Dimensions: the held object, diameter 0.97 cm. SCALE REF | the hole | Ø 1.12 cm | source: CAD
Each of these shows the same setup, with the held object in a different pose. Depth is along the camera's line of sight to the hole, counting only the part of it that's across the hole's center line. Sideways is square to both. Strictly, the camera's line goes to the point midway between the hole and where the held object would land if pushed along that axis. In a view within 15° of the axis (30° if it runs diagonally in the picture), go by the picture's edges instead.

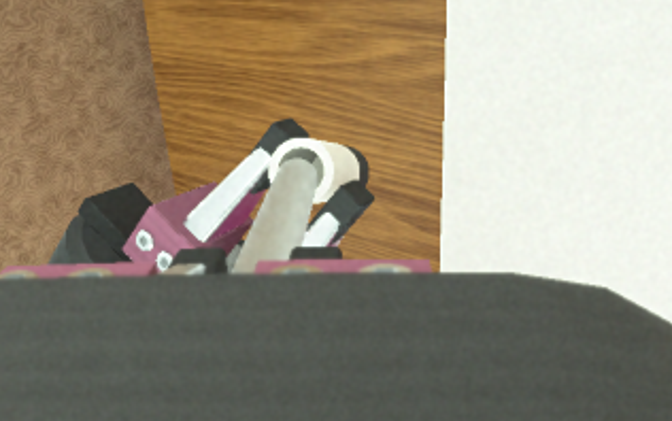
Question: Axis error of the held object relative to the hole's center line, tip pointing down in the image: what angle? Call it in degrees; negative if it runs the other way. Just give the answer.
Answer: -14
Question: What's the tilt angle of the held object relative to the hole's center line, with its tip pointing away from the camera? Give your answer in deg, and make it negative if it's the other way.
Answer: 11
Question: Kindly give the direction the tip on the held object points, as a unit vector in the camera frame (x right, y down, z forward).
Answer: [-0.06, -0.43, 0.90]

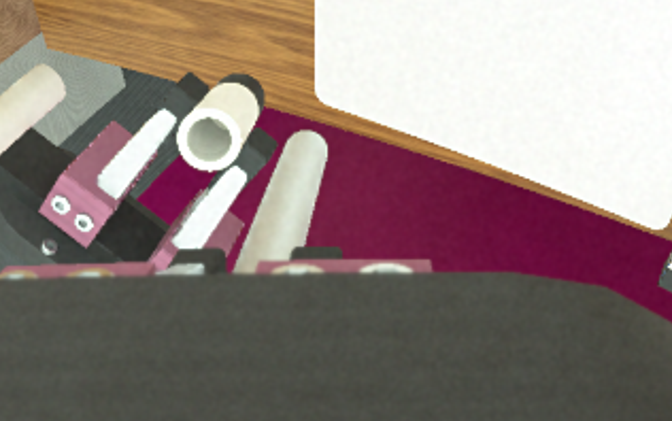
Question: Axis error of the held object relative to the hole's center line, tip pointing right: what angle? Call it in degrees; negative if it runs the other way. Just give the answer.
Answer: 1
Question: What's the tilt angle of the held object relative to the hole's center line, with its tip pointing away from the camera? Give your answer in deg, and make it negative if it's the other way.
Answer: -3
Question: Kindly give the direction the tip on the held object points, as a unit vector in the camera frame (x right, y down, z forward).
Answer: [-0.02, -0.52, 0.86]
